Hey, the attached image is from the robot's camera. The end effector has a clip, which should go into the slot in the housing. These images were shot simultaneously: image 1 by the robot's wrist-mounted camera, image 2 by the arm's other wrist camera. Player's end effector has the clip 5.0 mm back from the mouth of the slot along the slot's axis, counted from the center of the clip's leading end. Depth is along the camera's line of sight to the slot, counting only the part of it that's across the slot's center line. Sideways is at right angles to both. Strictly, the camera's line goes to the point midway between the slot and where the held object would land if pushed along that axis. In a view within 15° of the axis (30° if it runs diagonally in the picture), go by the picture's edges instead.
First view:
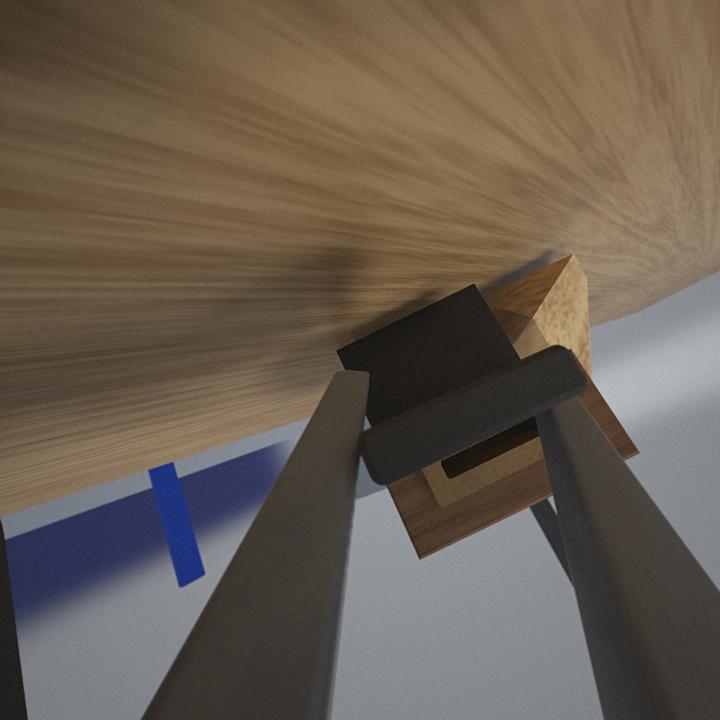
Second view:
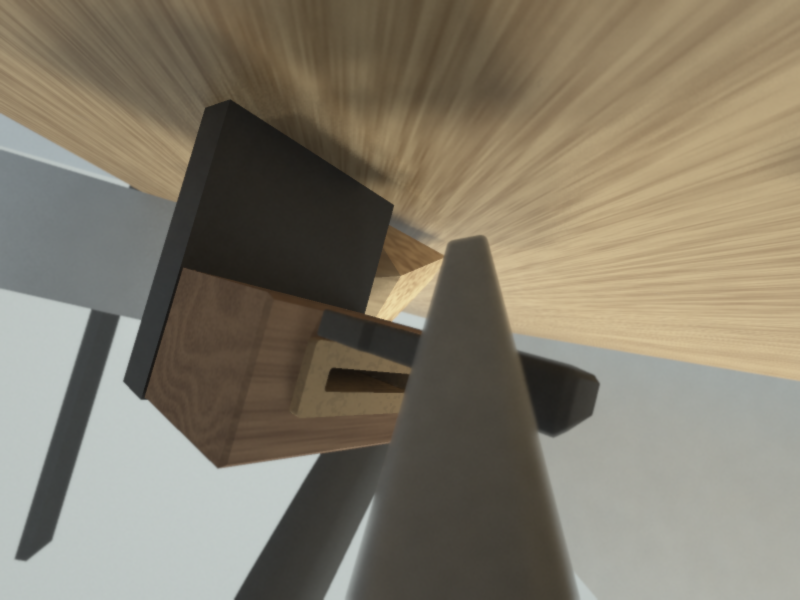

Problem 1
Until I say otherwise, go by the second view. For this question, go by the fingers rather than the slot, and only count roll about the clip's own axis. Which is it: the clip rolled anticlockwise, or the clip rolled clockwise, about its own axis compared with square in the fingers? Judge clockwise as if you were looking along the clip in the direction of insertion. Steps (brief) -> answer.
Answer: Across its leading end, its midline runs from (364,343) to (371,320)
Square in the fingers, that would run from (361,341) to (373,323)
So it's rolled about 29° anticlockwise
Final answer: anticlockwise
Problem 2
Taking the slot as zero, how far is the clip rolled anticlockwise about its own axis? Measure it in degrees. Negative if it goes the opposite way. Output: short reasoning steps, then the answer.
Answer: Across its leading end, its midline runs from (364,343) to (371,320)
Matched to the slot, that would run from (364,343) to (370,320)
So it's rolled about 1° clockwise
Final answer: -1
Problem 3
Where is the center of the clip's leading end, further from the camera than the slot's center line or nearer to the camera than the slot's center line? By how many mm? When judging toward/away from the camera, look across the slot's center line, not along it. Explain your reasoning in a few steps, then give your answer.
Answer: The second view: leading end at (367,332), slot at (376,382)
The first view: leading end at (431,427), slot at (496,445)
Let g be the gap along the axis, d the offset away from the second view's camera, and s the offset downward in the second view
s ≈ -8.1 mm
In the second view it looks -4.7 mm out along the axis: 0.78 g + 0.62 d + 0.04 s = -4.7
In the first view it looks -13.9 mm out along the axis: 0.23 g + 0.89 d + 0.39 s = -13.9
Solving: g = 5.0 mm, d = -13.4 mm
Final answer: nearer, 13.4 mm
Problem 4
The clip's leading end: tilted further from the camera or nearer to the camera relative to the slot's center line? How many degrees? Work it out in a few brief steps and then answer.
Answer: If it were straight, the clip would be seen about 48° from end-on
It's seen about 54° from end-on
Its rear end leans 54 - 48 = 6° further from the camera, so its leading end points nearer to the camera
Final answer: nearer, 6°
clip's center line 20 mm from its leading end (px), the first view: (450,420)
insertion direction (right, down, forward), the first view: [0.11, 0.23, 0.97]
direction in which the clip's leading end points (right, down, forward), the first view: [0.02, 0.27, 0.96]
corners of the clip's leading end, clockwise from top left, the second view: (324,308), (405,330), (399,349), (316,335)
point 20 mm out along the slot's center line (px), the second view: (459,417)
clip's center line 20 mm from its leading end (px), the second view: (473,365)
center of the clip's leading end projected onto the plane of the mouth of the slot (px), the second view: (348,326)
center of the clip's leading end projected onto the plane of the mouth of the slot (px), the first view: (430,427)
